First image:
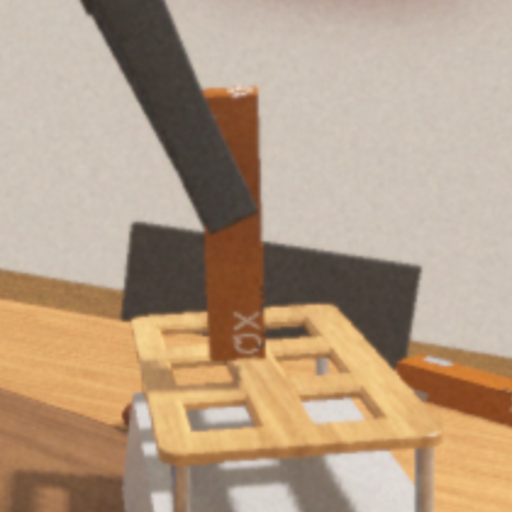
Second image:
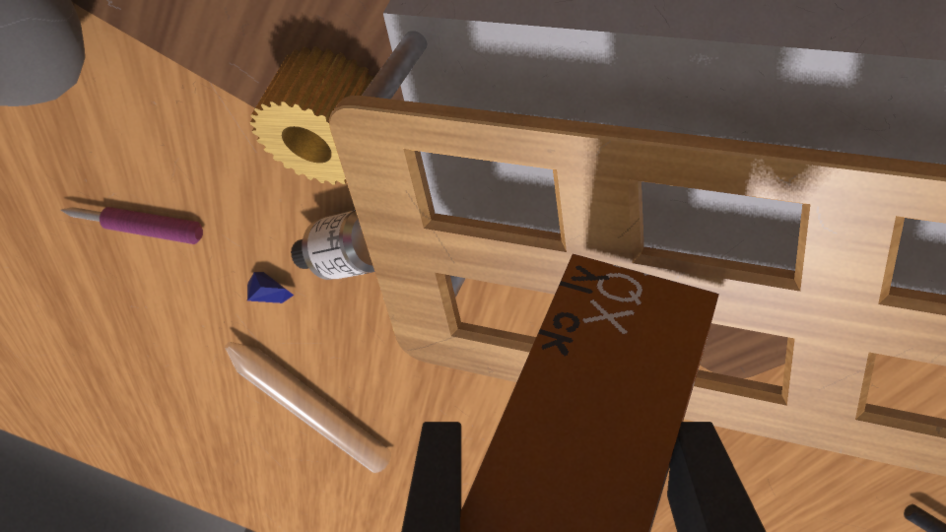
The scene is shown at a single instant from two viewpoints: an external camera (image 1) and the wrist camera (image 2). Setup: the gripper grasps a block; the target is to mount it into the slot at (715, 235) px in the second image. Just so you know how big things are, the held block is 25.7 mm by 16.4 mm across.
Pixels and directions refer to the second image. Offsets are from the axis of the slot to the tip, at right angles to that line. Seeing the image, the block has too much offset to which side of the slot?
The left
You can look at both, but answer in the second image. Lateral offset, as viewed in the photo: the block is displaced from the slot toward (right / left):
Left
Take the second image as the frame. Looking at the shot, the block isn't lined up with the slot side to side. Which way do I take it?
Right
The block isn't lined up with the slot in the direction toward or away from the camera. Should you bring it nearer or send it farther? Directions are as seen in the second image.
Nearer
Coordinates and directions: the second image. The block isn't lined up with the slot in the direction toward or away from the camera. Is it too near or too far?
Too far
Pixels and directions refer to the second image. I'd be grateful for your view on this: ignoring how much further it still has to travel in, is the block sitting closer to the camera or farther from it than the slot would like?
farther
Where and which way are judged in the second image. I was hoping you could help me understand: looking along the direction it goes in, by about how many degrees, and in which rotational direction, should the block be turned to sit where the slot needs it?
9° counterclockwise
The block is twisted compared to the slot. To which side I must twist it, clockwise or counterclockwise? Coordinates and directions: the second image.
Counterclockwise
